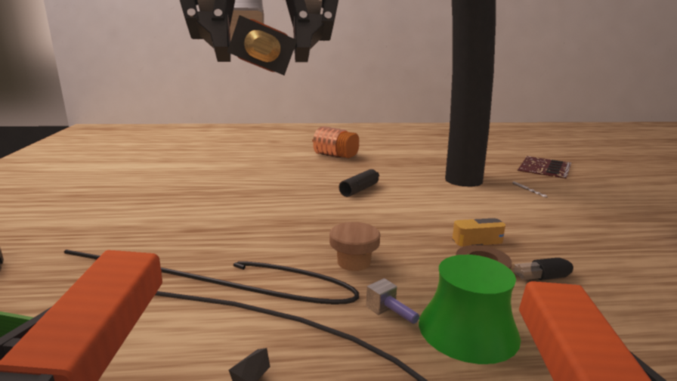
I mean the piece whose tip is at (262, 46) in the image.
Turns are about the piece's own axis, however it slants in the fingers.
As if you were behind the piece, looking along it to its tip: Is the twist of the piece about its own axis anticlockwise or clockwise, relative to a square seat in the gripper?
anticlockwise
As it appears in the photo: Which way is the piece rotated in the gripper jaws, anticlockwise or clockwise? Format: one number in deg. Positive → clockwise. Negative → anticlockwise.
22
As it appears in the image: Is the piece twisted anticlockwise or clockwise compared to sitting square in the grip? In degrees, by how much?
22° clockwise
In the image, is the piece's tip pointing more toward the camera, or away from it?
toward
